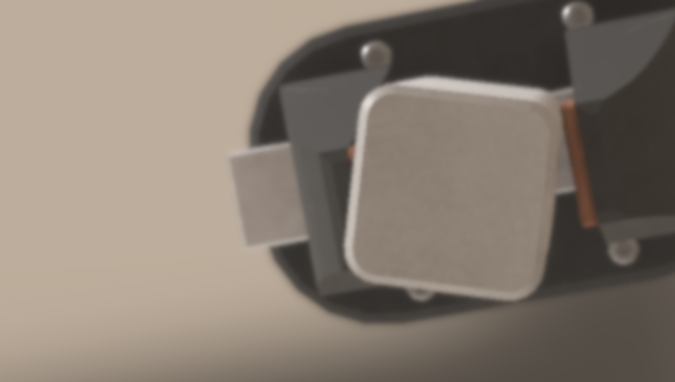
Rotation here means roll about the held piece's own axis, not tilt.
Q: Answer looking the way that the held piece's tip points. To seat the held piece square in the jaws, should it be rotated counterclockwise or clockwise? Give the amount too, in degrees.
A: clockwise, 17.5 degrees

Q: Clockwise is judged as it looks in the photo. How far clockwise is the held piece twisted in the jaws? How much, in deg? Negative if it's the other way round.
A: 17.5

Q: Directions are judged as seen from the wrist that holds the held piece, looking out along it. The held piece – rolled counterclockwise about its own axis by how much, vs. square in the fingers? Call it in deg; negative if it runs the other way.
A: 17.5

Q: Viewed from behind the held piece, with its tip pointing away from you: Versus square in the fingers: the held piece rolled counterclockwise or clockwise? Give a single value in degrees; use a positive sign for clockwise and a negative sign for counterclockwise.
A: -17.5
